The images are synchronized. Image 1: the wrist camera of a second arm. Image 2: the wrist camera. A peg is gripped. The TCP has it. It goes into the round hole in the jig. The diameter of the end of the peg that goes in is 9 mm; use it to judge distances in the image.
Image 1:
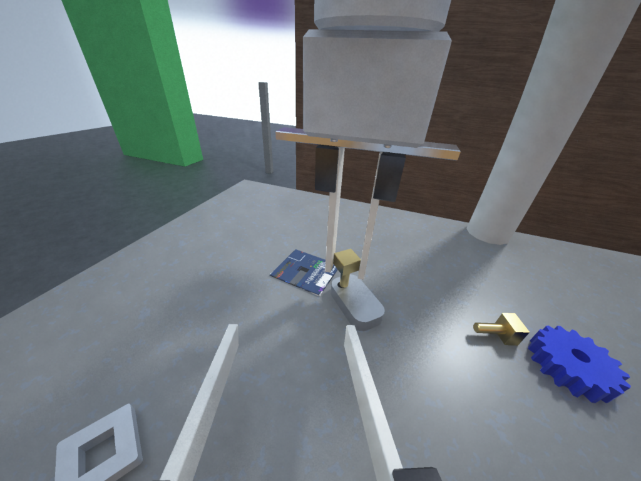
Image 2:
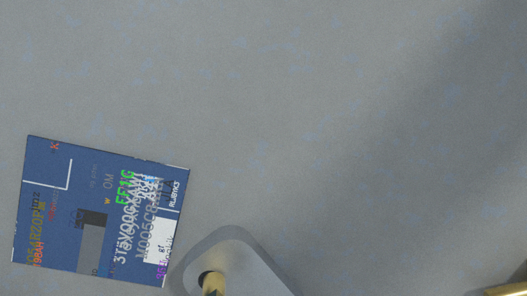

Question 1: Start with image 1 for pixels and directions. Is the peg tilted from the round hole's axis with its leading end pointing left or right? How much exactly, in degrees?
Right, 1 deg
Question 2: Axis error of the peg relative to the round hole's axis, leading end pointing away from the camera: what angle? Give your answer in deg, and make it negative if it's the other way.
1
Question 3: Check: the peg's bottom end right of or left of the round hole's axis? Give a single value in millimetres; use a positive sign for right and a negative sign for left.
1.9
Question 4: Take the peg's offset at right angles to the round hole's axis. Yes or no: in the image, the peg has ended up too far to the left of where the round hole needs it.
No
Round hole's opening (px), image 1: (341, 284)
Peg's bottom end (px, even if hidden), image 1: (343, 284)
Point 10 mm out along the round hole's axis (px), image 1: (342, 277)
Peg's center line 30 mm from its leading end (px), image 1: (346, 262)
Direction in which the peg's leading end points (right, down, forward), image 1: [-0.04, 0.80, 0.59]
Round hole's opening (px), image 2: (209, 280)
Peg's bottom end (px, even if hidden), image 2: (214, 280)
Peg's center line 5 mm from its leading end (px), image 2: (213, 287)
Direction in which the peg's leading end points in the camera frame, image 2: [-0.08, -0.30, 0.95]
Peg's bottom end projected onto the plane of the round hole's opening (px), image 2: (214, 280)
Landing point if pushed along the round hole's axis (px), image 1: (343, 285)
